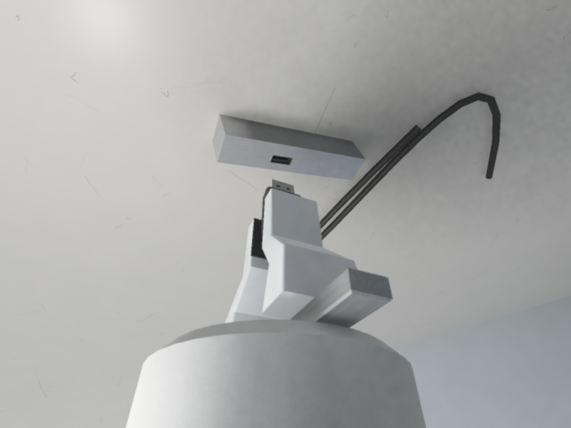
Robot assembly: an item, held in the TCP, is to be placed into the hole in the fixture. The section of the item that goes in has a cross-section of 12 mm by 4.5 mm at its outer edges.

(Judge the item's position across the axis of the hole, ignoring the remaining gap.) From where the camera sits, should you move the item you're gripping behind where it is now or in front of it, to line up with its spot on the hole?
Behind

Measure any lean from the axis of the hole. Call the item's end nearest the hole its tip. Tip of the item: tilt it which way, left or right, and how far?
9° to the left

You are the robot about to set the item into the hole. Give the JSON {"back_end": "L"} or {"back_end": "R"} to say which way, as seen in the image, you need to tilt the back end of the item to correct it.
{"back_end": "R"}

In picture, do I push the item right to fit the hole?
Yes

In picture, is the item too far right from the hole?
No

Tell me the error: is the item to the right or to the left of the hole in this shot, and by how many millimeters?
To the left, 5 millimeters

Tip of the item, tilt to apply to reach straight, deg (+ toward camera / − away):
18°

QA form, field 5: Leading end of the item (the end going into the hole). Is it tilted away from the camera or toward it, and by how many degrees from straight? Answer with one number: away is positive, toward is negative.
18°
